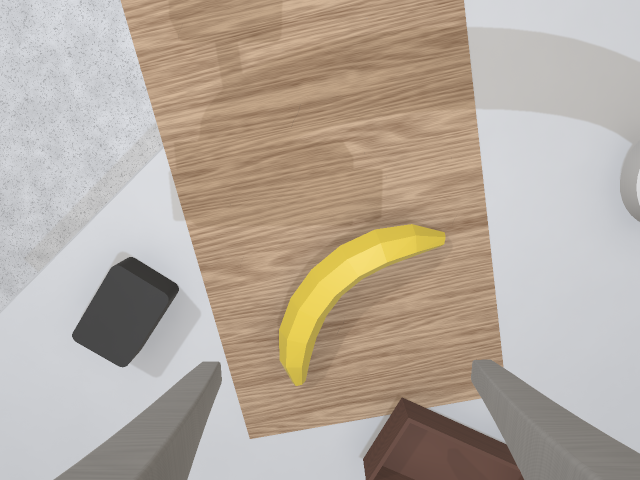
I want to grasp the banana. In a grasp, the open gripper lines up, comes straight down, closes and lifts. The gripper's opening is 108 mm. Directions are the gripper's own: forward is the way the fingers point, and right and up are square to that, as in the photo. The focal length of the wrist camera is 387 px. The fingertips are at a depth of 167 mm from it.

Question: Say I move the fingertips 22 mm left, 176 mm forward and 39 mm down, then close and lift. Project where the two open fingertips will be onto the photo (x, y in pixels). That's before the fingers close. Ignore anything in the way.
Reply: (248, 299) and (369, 298)

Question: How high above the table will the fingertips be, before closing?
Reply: 2 mm

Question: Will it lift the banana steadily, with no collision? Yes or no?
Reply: Yes
